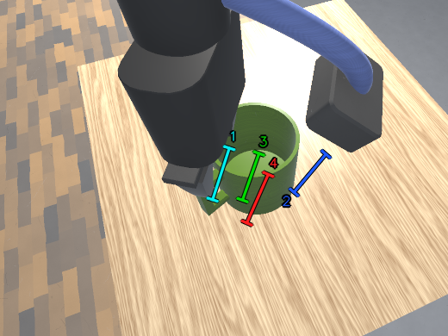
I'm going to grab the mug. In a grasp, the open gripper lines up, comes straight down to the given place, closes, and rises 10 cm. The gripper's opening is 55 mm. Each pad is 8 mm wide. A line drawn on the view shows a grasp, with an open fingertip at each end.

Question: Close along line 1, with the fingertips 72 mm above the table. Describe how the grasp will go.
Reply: It's held firmly, and lifts cleanly.
